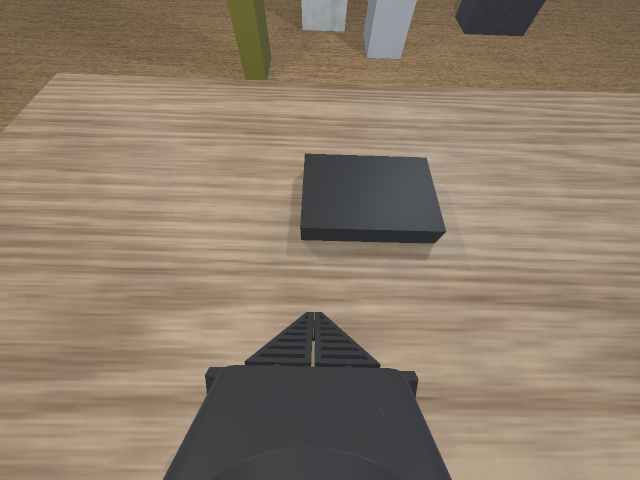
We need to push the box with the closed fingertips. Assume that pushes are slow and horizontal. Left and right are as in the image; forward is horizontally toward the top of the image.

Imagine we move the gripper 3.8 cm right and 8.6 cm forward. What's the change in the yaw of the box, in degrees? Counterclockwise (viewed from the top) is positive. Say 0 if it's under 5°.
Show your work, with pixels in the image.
The push goes from (314, 317) to (357, 218).
In the image, it goes mostly up.
The center of mass is at (367, 196).
The push's line passes through the center of mass.
Pushing up, through the center of mass, slides it with almost no turn.
Answer: 0
